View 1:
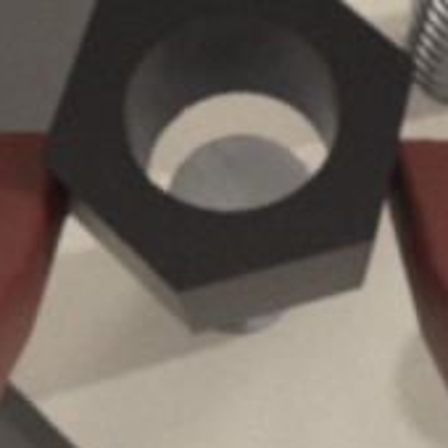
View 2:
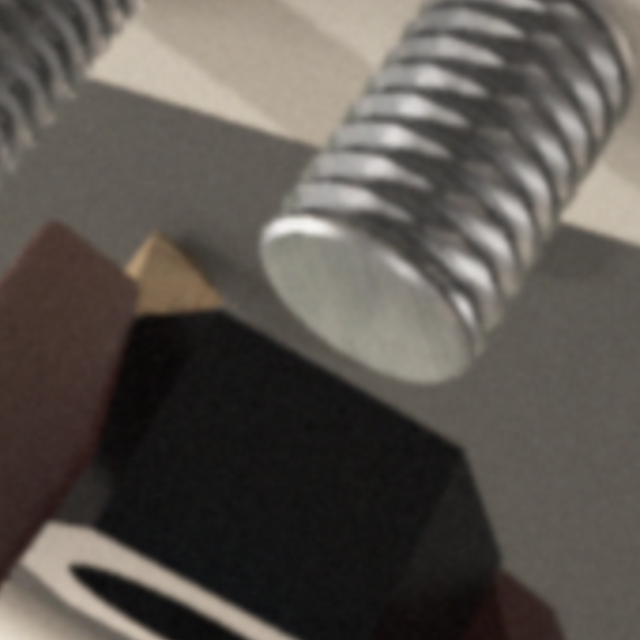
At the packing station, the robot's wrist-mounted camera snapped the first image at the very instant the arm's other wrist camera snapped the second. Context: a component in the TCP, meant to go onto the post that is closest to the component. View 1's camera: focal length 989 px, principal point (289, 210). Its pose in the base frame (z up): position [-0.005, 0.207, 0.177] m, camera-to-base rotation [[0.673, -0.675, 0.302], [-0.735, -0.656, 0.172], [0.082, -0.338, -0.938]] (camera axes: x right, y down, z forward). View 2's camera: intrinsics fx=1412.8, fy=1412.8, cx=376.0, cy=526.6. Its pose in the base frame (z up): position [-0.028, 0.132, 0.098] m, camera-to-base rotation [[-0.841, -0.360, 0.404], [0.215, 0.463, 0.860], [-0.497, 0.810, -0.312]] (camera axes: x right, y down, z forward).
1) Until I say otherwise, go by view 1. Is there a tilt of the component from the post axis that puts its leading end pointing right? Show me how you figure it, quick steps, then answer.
Leading end at (239, 176)
20 mm back along its center line: (231, 110)
If it were straight, that would be at (245, 110)
The difference has a component of 13.6 px left
At about 8.82 px/mm, that's 13.6 / 8.82 = 1.5 mm
Its back end leans asin(1.5 / 20) = 4° that way, so its leading end points right
Answer: yes
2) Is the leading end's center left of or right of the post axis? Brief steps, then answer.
Leading end at (239, 176), post at (244, 204)
Gap along the axis ≈ 14.8 mm
Pushed straight on, it lands at (236, 213)
Its miss has a component of 7.3 px left
Scale that way ≈ 6.82 px/mm
Offset = 7.3 / 6.82 = 1.1 mm
Answer: left
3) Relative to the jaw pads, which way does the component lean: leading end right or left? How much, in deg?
right, 3°
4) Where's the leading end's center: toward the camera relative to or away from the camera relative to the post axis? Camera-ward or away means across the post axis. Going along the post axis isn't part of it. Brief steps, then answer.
View 1: leading end at (239, 176), post at (244, 204)
View 2: leading end at (297, 438), post at (361, 309)
Let g be the gap along the axis, d the offset away from view 1's camera, and s the offset to the right in view 1
s ≈ -1.1 mm
In view 1 it looks 3.6 mm out along the axis: 0.35 g + 0.94 d + 0.01 s = 3.6
In view 2 it looks 12.9 mm out along the axis: 0.9 g + 0.4 d - 0.15 s = 12.9
Solving: g = 14.9 mm, d = -1.7 mm
Answer: toward
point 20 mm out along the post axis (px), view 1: (250, 150)
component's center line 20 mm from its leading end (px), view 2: (193, 629)
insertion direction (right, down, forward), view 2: [0.50, -0.81, 0.31]
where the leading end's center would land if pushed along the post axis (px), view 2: (377, 314)
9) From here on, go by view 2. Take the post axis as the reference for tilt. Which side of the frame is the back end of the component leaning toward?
Right
